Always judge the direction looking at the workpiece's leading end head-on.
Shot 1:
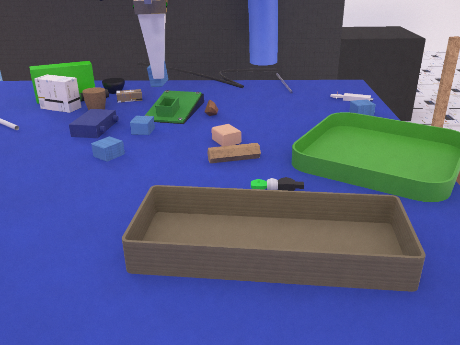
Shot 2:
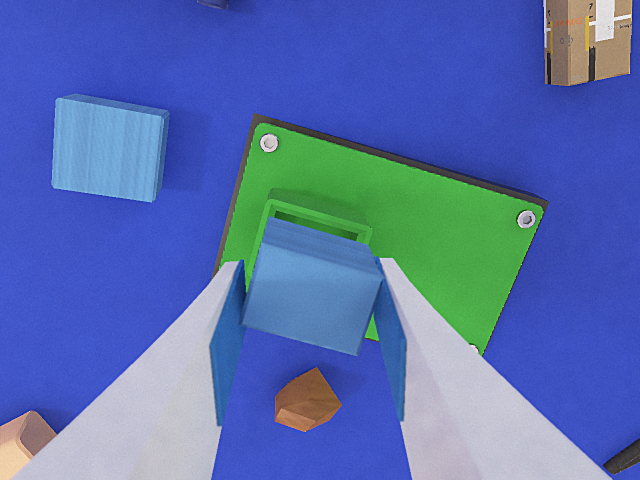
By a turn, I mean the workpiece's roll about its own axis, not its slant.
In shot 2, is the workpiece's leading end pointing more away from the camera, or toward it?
away

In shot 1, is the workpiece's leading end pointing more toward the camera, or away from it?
away

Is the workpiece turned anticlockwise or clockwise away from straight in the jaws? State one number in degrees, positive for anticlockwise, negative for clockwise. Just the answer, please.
18
